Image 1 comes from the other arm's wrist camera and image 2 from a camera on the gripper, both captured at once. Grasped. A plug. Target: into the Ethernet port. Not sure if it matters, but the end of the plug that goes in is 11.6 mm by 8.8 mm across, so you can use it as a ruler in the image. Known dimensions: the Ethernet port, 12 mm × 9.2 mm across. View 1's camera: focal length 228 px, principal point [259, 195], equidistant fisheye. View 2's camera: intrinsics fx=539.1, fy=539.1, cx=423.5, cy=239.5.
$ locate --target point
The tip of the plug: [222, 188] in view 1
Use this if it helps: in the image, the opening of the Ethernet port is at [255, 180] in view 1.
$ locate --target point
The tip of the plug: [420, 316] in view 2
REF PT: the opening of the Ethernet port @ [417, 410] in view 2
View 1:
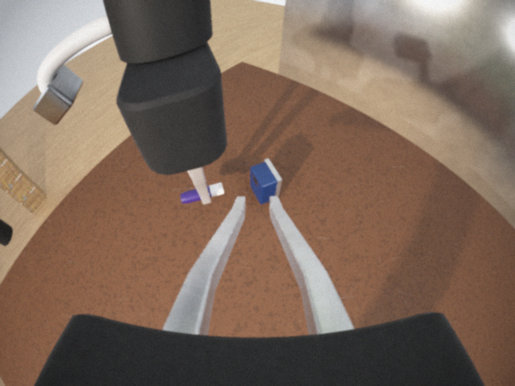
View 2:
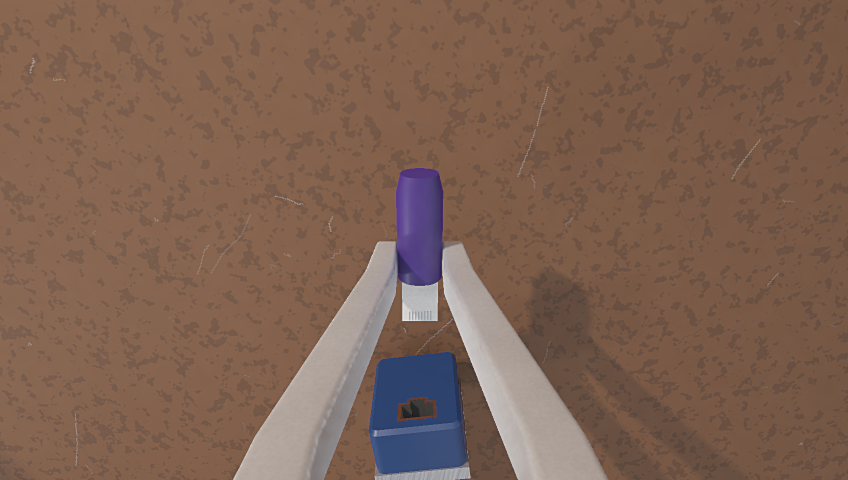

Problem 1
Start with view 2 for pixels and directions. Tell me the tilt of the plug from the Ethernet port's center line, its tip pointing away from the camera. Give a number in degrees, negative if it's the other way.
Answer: 1
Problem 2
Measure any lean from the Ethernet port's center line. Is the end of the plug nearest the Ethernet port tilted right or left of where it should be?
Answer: left
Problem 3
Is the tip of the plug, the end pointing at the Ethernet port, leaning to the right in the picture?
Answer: No
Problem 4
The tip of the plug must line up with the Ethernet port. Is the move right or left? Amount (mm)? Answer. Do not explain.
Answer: Left, 6.4 mm
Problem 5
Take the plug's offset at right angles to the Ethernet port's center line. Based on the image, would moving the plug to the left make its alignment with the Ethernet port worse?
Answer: No
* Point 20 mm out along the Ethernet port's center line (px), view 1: [240, 186]
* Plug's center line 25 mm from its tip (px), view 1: [202, 193]
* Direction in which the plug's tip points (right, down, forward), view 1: [0.95, -0.25, 0.19]
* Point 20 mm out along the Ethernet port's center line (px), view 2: [409, 366]
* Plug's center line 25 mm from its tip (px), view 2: [419, 249]
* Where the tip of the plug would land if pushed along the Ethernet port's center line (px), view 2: [434, 407]
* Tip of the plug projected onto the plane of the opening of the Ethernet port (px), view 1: [253, 176]
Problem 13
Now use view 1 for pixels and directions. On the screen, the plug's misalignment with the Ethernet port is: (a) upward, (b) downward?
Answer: (a) upward
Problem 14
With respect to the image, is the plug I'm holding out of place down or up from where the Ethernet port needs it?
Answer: up
